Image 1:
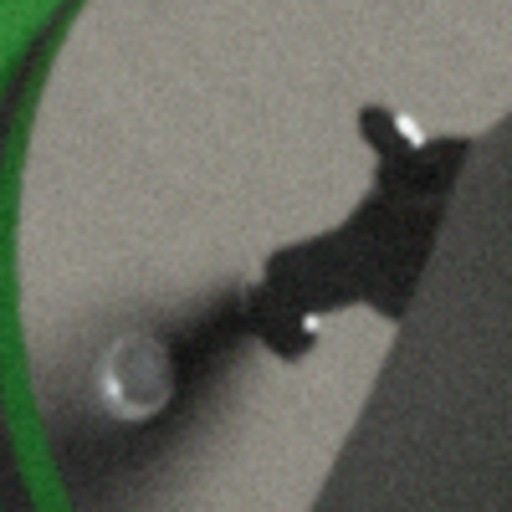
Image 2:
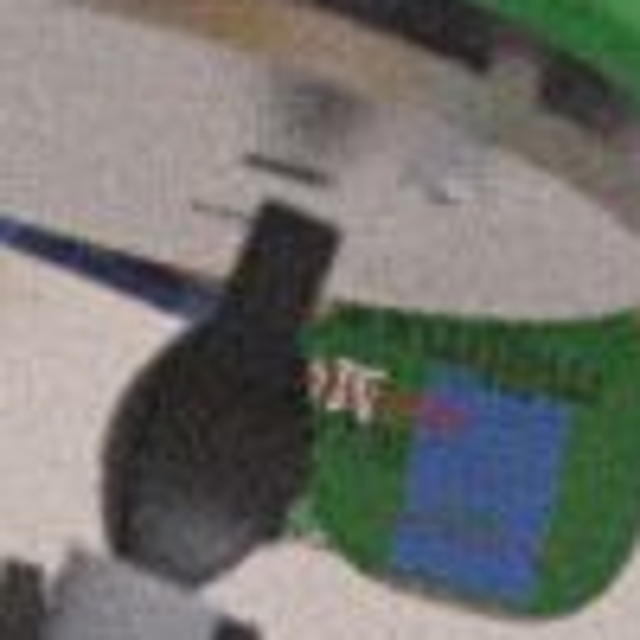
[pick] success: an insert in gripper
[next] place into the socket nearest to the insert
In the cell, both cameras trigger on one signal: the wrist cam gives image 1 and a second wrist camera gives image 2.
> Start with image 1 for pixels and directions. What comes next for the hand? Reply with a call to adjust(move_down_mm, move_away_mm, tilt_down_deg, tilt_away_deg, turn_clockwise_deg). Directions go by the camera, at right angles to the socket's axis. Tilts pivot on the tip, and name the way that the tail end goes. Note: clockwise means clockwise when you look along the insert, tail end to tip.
adjust(2.0, 0.1, -8, -4, -6)

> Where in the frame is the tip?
(287,285)

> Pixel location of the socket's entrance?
(279,320)

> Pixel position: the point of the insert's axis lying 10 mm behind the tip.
(382,253)

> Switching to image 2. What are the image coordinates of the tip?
(303,216)

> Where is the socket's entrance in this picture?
(288,171)

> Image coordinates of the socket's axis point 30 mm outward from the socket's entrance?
(168,634)

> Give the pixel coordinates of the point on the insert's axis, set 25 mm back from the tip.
(149,580)

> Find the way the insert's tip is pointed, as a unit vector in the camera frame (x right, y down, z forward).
[0.40, -0.88, 0.28]

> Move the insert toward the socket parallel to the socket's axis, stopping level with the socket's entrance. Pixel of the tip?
(312,181)

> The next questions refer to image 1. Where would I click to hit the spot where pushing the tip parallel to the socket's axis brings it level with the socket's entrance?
(268,296)

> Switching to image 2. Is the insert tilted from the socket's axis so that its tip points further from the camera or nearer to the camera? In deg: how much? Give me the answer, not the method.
further, 1°

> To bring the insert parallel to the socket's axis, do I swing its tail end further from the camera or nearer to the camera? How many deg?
further, 1°
